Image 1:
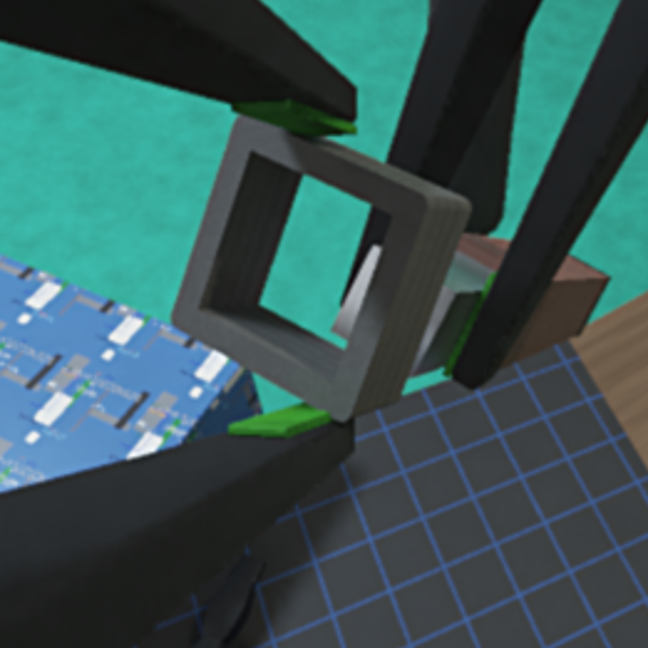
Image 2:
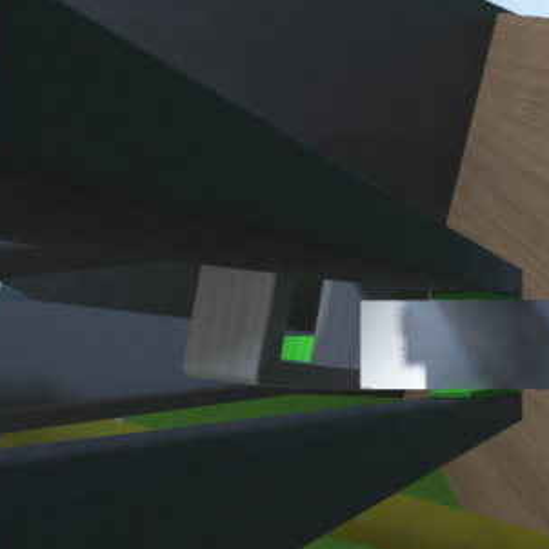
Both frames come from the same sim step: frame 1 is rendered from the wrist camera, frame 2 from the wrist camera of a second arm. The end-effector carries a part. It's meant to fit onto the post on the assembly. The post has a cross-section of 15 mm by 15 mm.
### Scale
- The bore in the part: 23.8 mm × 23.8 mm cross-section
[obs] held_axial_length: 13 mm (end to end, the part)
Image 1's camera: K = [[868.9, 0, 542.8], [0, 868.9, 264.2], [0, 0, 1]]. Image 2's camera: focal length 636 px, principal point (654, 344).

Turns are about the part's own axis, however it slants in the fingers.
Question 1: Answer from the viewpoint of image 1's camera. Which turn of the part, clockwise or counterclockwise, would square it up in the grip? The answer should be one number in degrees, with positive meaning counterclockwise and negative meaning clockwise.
23.0
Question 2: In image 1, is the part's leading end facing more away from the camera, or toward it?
Away
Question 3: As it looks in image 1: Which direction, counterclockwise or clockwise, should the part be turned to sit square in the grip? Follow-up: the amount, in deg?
Counterclockwise, 23.0 degrees
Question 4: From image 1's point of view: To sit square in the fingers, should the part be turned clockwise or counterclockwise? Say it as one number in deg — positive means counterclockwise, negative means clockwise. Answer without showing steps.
23.0
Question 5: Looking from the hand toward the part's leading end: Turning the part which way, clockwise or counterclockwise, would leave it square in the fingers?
Counterclockwise
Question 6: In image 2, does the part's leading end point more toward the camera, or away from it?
Toward
